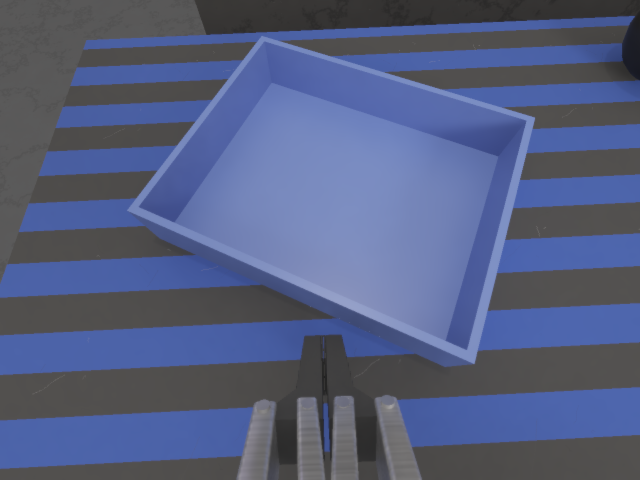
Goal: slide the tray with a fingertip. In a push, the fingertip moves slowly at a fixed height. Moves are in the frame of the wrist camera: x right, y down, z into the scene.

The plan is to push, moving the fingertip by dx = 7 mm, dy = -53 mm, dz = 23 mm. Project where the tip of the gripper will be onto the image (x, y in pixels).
(335, 241)

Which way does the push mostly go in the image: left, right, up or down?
up

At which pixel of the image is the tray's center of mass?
(340, 186)

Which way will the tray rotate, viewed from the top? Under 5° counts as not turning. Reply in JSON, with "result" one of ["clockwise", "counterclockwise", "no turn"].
{"result": "no turn"}
